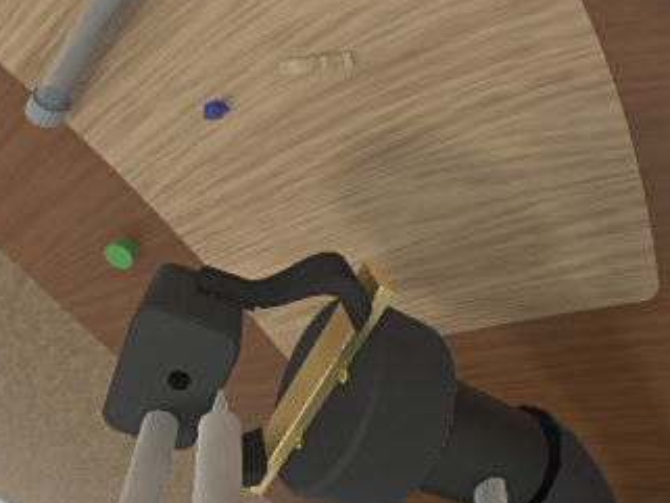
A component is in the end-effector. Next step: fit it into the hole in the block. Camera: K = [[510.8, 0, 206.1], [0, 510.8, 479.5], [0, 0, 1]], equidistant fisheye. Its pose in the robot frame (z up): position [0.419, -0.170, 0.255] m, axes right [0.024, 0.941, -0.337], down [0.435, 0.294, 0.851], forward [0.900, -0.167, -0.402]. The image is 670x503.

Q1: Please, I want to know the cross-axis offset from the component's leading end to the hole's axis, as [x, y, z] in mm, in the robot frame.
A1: [-0.8, -12.7, 2.9]
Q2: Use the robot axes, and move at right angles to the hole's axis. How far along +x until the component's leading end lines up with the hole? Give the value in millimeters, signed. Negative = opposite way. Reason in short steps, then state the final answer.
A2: Move right ≈ -13.0 mm, along [0.15, 0.97, -0.19]
Move farther from the camera ≈ 1.2 mm, along [0.93, -0.07, 0.36]
x: -13.0 × 0.15 + 1.2 × 0.93 = -0.8 mm
Answer: -0.8
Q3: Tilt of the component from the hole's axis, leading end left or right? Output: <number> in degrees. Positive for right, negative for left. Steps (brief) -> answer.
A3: Leading end at (220, 390)
30 mm back along its center line: (219, 457)
If it were straight, that would be at (211, 457)
The difference has a component of 7.0 px right
At about 3.89 px/mm, that's 7.0 / 3.89 = 1.8 mm
Its back end leans asin(1.8 / 30) = 3° that way, so its leading end points left
Answer: -3
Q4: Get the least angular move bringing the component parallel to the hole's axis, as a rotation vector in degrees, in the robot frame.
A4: [3, 0, 1]
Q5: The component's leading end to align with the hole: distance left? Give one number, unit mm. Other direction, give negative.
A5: 13.0
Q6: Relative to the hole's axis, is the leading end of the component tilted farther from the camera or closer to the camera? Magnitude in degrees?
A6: 1° farther
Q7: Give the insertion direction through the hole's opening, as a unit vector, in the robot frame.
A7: [0.33, -0.23, -0.91]
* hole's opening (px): (179, 380)
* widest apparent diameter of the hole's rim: 25 px
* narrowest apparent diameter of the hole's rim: 20 px
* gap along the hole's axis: 2.9 mm
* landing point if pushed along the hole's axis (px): (221, 385)
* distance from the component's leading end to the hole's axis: 13.1 mm
